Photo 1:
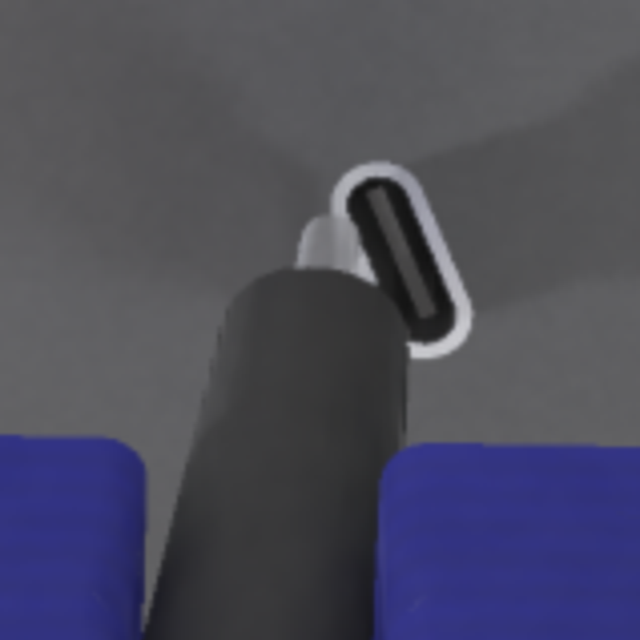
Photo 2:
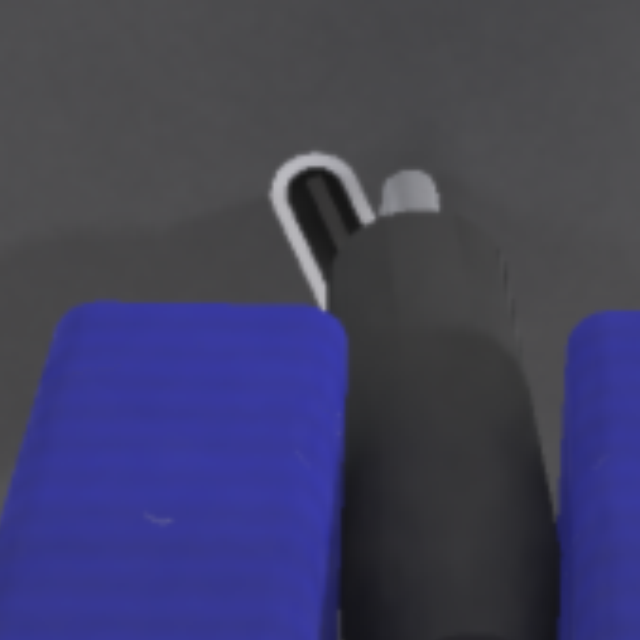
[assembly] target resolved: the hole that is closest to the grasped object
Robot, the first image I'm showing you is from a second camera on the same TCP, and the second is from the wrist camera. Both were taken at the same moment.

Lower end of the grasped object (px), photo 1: (328, 297)
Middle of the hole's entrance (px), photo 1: (402, 260)
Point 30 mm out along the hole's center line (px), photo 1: (419, 621)
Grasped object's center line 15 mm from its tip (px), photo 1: (294, 477)
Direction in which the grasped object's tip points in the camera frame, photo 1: [-0.01, -0.33, 0.94]
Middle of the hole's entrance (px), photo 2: (339, 244)
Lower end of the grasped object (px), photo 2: (406, 250)
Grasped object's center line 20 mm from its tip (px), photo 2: (433, 460)
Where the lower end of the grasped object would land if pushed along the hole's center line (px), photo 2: (408, 229)
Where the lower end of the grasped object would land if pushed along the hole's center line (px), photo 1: (328, 276)
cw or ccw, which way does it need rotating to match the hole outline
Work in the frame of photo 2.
ccw
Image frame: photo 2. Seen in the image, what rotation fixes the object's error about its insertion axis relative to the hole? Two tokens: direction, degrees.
anticlockwise 24
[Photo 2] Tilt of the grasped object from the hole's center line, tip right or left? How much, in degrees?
5° left
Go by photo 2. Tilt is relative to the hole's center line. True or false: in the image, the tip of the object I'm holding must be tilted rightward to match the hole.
True
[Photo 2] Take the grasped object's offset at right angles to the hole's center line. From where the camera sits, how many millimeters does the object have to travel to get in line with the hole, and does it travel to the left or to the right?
3.1 mm, to the left
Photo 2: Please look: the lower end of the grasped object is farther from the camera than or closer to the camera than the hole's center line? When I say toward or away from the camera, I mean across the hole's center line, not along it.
Closer
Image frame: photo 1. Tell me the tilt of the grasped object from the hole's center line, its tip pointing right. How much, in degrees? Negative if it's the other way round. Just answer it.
5
